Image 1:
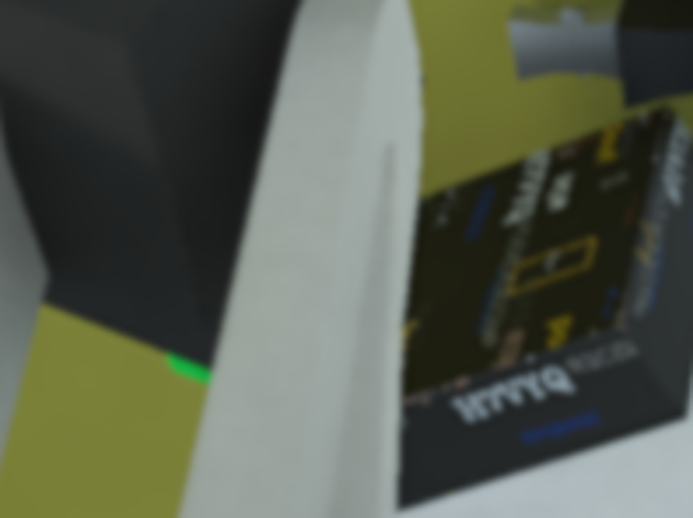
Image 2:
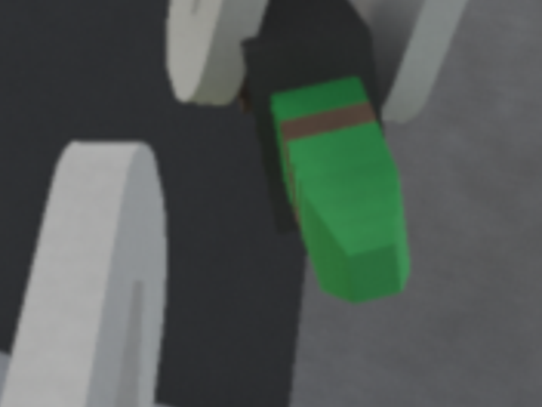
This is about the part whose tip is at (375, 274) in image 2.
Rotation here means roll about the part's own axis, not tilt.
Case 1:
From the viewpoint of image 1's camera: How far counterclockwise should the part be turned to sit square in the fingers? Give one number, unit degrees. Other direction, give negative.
23
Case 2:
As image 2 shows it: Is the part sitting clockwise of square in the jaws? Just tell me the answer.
no
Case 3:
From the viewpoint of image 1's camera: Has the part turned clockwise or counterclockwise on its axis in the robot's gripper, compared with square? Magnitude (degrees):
clockwise, 23 deg
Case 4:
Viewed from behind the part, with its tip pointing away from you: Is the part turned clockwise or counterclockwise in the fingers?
clockwise
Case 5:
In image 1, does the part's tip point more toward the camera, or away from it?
away
